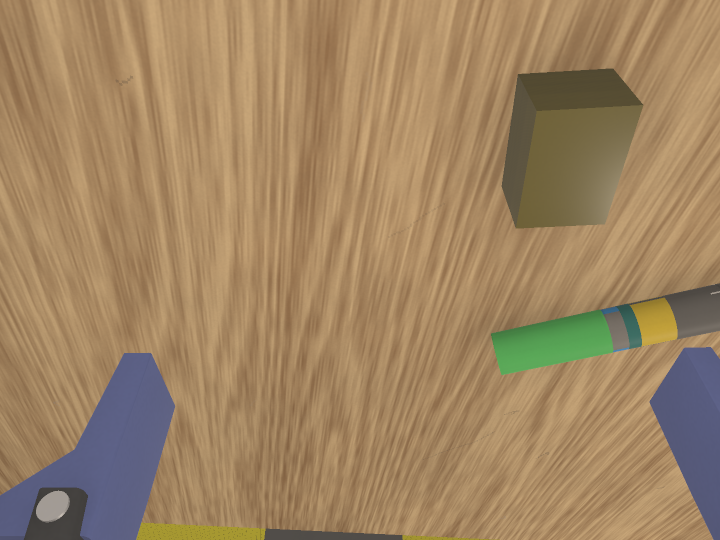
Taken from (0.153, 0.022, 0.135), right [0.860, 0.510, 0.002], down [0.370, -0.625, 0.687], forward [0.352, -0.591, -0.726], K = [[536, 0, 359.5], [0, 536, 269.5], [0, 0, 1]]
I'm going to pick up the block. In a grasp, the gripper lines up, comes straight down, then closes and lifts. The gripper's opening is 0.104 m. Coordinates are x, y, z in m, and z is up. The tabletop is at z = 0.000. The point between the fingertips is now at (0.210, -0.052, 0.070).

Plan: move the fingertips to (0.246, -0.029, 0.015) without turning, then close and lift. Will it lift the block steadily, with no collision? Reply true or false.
true

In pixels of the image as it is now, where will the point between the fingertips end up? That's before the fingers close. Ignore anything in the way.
(549, 213)
